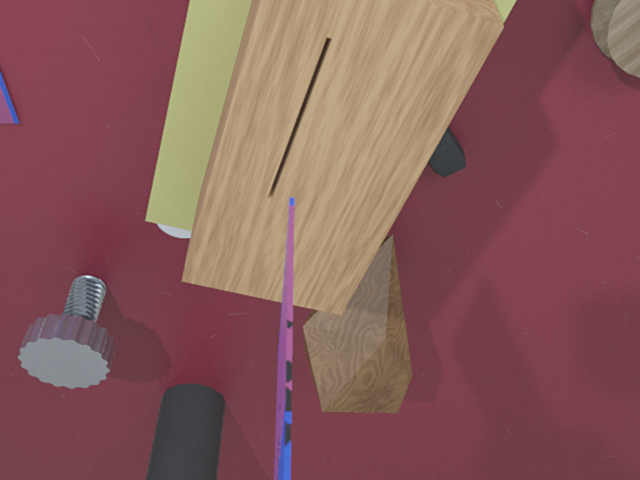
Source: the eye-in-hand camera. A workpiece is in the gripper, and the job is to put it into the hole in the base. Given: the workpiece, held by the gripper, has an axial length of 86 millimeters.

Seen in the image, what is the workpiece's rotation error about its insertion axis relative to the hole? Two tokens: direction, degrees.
anticlockwise 13
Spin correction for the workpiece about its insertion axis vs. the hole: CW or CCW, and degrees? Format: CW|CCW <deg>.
CW 13
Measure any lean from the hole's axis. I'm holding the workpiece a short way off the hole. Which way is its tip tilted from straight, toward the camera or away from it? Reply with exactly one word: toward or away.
toward
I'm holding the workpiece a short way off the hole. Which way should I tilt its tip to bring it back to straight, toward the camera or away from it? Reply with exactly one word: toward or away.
away
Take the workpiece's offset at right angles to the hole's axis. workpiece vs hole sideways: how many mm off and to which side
0.8 mm, left
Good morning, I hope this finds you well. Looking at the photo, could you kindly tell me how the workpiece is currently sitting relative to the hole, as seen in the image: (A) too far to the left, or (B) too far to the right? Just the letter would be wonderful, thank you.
A
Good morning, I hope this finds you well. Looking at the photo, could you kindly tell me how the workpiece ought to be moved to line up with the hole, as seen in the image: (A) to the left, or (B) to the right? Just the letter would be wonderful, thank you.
B
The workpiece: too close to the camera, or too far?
Too far
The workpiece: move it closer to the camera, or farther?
Closer
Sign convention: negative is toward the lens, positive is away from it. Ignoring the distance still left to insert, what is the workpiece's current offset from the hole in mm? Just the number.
3.9
